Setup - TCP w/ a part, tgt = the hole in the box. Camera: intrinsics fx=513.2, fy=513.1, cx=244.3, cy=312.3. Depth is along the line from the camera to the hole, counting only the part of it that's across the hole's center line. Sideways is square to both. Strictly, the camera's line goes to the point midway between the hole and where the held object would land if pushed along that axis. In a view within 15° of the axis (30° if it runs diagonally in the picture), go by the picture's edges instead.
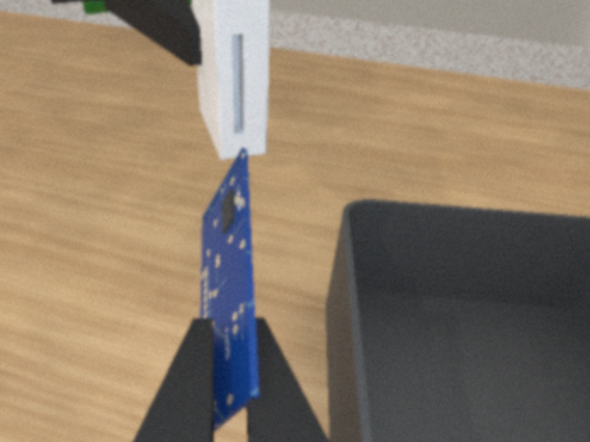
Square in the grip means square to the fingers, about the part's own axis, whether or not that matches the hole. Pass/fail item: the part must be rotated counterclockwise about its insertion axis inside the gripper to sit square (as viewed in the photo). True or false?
True
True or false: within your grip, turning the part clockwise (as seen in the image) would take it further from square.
True
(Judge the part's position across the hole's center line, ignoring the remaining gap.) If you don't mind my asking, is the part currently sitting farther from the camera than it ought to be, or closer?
farther
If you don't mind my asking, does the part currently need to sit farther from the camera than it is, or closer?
closer
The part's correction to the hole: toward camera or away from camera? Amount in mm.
Toward camera, 7.4 mm.
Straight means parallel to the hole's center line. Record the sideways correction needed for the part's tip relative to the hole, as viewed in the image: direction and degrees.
Left, 15°
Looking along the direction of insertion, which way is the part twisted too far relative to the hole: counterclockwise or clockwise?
clockwise
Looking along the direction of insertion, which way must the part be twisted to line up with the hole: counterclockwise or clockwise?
counterclockwise
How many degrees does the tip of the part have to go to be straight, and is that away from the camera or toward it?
6°, away from the camera
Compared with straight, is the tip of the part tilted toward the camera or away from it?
The tip is tilted 6° toward the camera.
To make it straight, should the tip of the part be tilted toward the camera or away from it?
The tip should be tilted 6° away from the camera.
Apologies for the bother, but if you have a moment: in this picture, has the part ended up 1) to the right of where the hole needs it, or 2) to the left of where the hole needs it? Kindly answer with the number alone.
2
